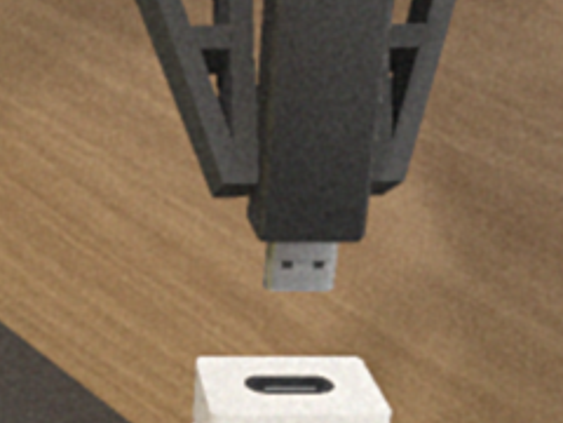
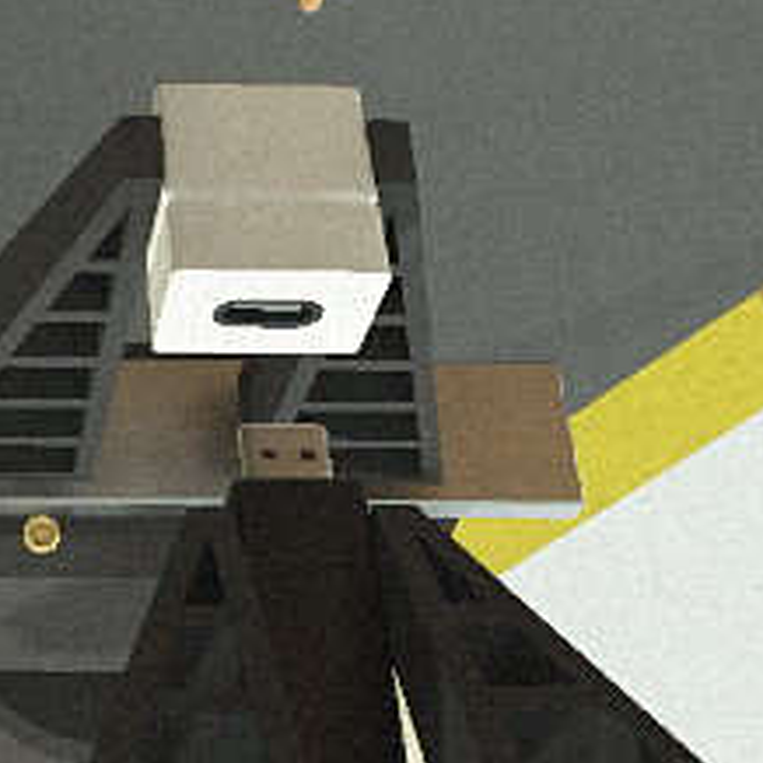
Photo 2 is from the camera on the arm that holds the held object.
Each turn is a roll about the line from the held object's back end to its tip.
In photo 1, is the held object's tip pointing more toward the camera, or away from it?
Away
